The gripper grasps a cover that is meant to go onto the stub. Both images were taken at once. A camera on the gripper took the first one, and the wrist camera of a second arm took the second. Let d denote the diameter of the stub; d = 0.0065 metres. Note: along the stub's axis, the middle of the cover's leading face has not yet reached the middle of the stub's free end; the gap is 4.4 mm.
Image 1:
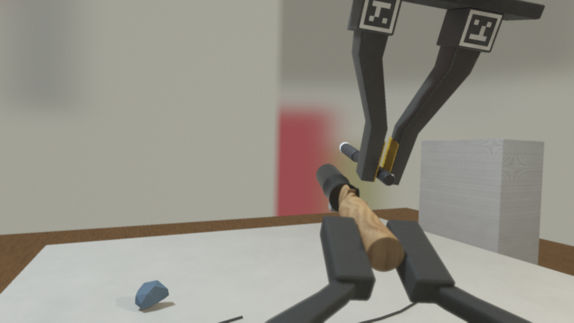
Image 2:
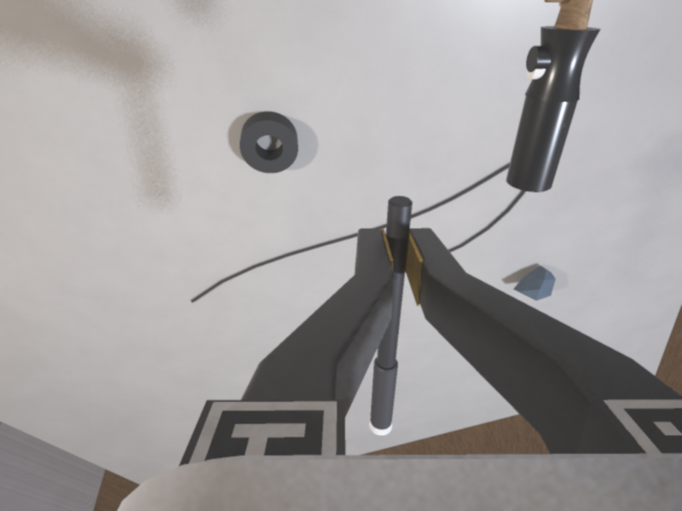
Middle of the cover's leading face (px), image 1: (327, 174)
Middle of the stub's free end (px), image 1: (389, 180)
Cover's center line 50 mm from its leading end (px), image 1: (354, 211)
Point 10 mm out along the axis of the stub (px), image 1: (397, 185)
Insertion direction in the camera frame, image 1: [-0.06, -0.21, 0.98]
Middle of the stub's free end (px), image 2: (400, 199)
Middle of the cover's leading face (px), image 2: (528, 183)
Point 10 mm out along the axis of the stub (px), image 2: (403, 163)
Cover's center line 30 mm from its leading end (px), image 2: (561, 57)
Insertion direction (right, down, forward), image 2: [0.00, 0.84, 0.54]
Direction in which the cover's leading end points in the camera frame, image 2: [0.00, 0.84, 0.54]
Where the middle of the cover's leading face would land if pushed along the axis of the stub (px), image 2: (524, 199)
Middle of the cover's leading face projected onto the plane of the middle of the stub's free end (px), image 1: (325, 172)
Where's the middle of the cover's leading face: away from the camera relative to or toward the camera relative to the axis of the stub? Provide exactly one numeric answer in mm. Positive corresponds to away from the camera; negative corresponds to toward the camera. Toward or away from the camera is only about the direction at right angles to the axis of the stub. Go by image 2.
10.8
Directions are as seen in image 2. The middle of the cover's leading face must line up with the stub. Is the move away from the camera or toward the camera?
Toward
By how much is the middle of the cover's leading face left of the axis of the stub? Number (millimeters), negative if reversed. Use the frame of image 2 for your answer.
-31.4
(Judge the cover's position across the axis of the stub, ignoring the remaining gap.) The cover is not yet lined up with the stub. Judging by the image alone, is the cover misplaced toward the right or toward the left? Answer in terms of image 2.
Toward the right
